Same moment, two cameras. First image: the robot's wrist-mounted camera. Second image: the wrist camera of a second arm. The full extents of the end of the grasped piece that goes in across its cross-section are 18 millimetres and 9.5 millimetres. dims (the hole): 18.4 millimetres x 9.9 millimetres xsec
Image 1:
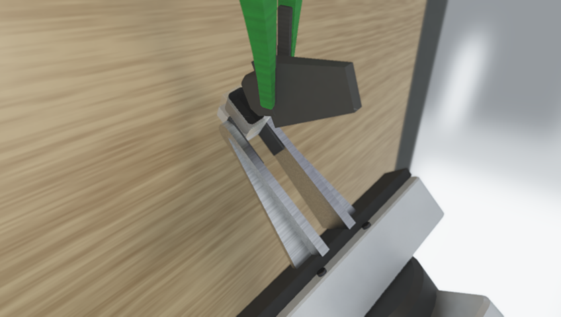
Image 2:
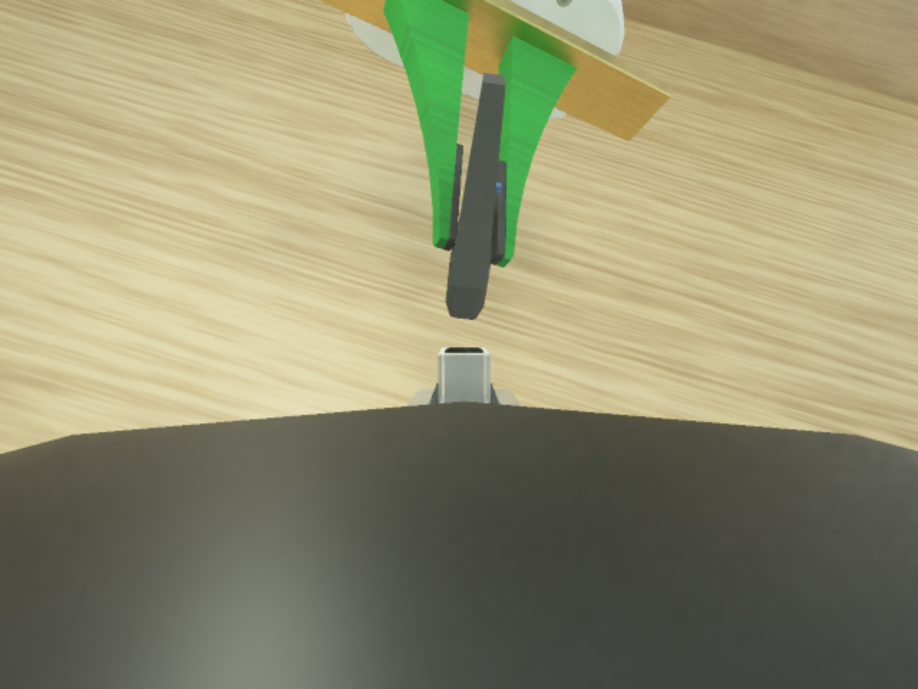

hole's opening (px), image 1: [246, 105]
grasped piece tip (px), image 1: [252, 93]
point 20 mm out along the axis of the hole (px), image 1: [256, 83]
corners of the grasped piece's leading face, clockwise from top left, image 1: [240, 81], [252, 75], [263, 104], [251, 111]
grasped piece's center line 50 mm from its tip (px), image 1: [349, 88]
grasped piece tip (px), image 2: [464, 305]
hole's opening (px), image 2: [464, 350]
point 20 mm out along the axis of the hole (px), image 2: [464, 272]
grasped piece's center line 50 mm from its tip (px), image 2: [492, 86]
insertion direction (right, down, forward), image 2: [0.00, 1.00, 0.09]
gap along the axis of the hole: 11.8 mm
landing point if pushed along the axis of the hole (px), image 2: [464, 350]
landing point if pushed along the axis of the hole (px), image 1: [246, 105]

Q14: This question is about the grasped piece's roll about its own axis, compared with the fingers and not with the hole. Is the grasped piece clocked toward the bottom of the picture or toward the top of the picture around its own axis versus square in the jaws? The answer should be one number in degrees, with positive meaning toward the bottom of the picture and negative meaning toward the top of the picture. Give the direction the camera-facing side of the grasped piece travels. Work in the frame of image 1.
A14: -12

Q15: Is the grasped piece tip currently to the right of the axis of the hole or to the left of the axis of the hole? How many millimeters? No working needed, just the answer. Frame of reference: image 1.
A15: 0.0 mm

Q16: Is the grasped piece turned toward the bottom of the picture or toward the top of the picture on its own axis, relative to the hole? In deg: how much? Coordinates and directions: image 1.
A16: up, 1 degree

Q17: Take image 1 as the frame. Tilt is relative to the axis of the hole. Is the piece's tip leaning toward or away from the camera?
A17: It's leaning away from the camera.

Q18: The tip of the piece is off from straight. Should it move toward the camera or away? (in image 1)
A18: toward

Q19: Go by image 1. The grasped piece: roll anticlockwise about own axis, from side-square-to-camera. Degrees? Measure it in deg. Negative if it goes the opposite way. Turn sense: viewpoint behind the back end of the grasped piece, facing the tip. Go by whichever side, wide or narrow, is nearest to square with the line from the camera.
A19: 21

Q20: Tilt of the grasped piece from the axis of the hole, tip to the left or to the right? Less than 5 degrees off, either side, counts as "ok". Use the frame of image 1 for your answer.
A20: left

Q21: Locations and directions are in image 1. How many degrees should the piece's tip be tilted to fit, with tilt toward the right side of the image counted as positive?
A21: 31°
